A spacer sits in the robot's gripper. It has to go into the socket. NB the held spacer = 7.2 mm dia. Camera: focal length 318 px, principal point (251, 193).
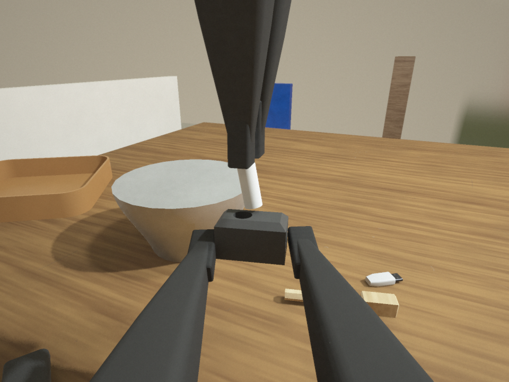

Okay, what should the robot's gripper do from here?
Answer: Tilt the spacer's back end 11 deg to the right and 2 deg toward the viewer, pivoting on its tip. Shift the spacer 4 mm to the left and 5 mm toward the viewer. Then slide it straight in.
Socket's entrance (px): (242, 214)
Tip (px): (253, 205)
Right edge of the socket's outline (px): (252, 214)
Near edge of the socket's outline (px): (242, 218)
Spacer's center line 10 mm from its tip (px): (249, 181)
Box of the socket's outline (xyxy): [233, 211, 252, 218]
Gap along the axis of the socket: 2 mm
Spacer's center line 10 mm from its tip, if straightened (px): (253, 181)
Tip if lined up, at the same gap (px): (242, 210)
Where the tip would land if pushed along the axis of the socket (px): (253, 210)
